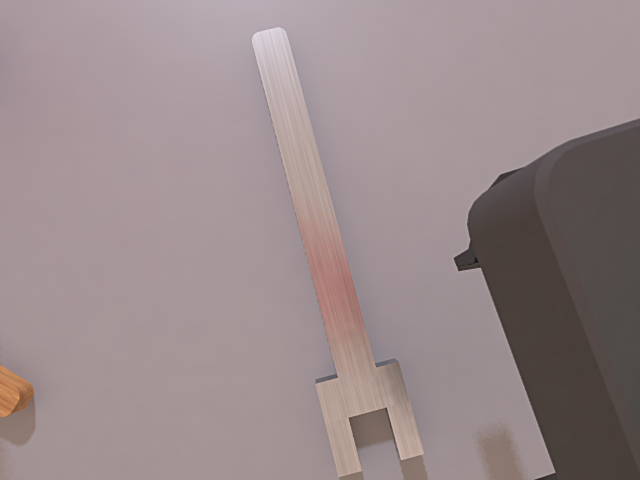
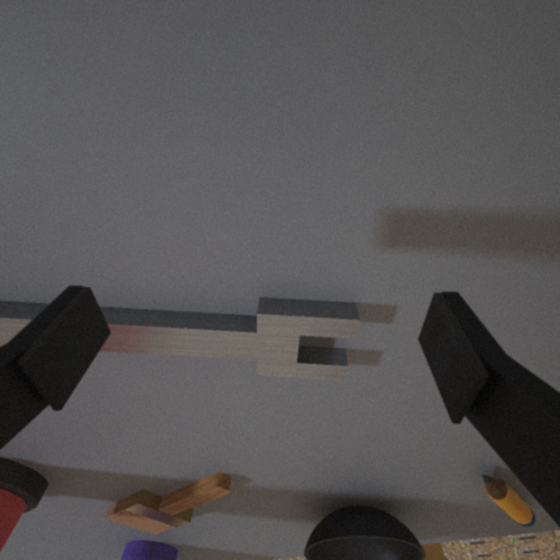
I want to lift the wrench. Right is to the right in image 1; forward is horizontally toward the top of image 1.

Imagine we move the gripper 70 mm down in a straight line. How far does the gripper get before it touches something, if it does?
About 61 mm
